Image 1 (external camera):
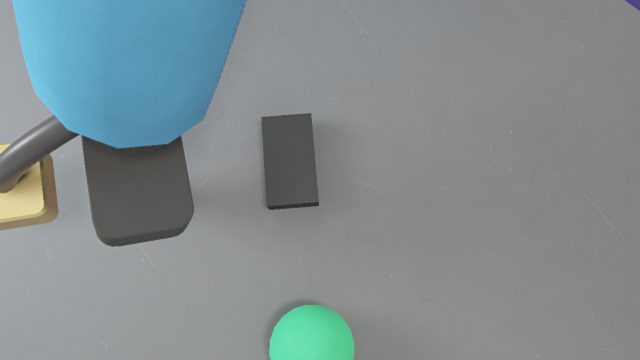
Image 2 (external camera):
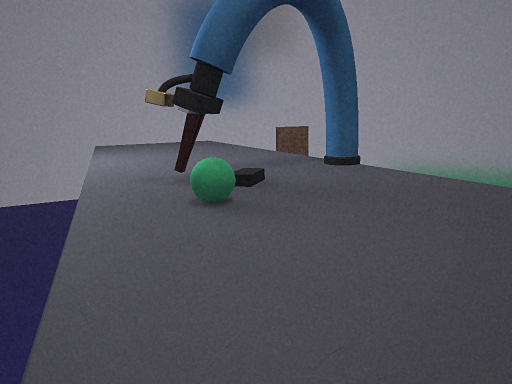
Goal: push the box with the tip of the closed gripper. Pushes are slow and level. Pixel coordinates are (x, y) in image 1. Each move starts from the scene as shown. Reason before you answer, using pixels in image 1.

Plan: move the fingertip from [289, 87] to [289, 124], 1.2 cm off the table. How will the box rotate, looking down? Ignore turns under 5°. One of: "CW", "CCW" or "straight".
Center of mass: [290, 161]
The line of the push goes through the center of mass.
That leaves almost no lever to turn it.
Answer: straight

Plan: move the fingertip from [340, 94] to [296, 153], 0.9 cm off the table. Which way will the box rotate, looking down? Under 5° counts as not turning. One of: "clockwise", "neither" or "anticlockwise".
Center of mass: [290, 161]
The line of the push goes through the center of mass.
The fingertip meets that side 50° from head-on, so it slides along it, and the force ends up right of the center of mass.
That turns it counterclockwise.
Answer: anticlockwise

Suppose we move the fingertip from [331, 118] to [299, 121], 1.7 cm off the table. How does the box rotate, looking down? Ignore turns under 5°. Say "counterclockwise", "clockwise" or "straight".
Center of mass: [290, 161]
Looking along the push, its line passes 3.4 cm right of the center of mass.
Pushing on the right turns it counterclockwise.
Answer: counterclockwise
